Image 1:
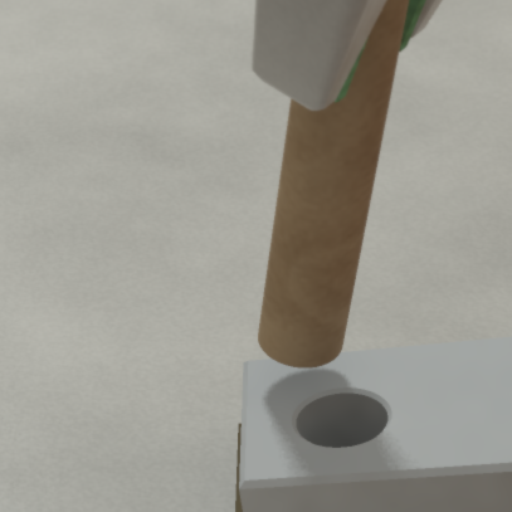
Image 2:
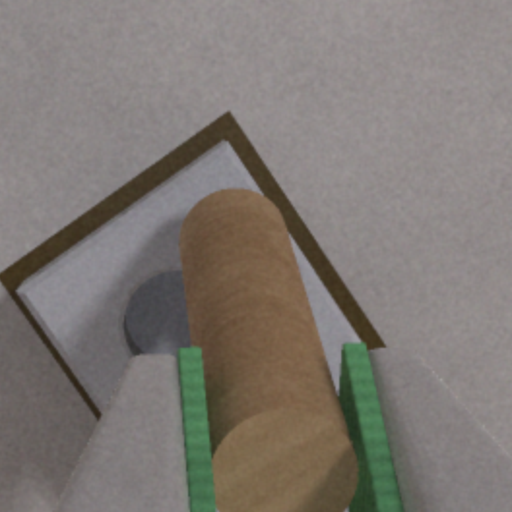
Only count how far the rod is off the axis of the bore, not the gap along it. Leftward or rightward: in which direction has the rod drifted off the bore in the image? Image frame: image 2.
Rightward
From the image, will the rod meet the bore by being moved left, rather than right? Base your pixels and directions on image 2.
Yes
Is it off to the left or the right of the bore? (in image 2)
right
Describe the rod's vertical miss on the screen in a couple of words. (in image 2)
Too far up
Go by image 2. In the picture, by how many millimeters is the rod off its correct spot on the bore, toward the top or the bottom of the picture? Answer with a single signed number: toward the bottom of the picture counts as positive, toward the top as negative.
-9.2 mm
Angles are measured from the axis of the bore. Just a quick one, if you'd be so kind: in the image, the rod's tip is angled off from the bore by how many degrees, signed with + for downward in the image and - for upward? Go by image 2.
-14°
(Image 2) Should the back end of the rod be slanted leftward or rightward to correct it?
It should be slanted leftward.
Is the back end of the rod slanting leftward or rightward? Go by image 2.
It slants rightward.
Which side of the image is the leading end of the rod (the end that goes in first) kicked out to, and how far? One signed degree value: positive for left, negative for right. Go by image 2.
2°
